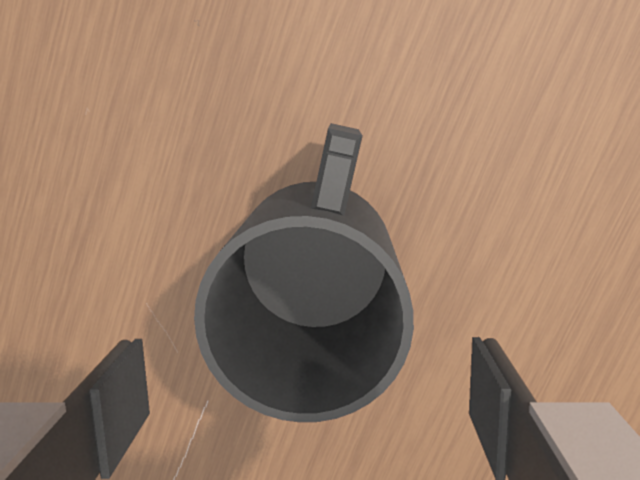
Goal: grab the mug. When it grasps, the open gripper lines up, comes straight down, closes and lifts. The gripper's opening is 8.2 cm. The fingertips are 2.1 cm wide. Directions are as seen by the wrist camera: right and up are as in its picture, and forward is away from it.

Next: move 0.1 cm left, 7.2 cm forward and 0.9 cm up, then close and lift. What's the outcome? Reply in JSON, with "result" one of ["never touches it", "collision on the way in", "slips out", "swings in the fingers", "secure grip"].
{"result": "secure grip"}
